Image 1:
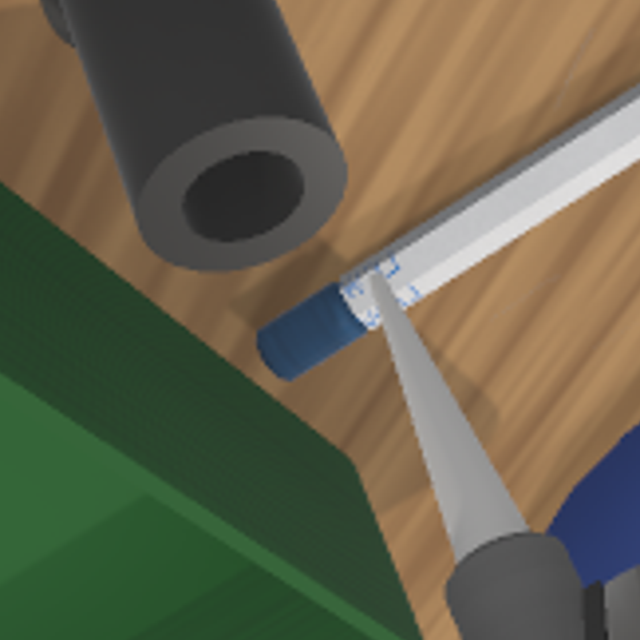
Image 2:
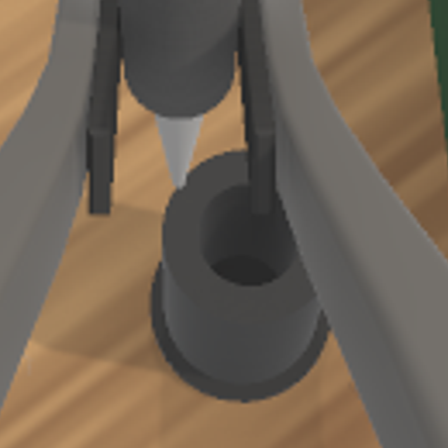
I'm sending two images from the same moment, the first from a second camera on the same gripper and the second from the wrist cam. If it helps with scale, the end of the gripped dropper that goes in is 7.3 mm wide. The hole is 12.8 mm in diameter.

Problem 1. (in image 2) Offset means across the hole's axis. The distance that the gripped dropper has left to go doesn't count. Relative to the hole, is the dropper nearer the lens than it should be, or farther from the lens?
Farther
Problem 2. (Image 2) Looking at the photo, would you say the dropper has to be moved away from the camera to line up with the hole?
No
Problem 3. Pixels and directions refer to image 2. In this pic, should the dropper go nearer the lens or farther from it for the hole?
Nearer
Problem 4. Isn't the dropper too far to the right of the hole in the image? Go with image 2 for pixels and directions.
No
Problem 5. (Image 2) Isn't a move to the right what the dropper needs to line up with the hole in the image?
Yes
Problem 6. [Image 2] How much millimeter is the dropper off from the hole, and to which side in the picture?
8.9 mm to the left
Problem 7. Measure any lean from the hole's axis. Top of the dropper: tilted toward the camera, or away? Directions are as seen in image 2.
Away
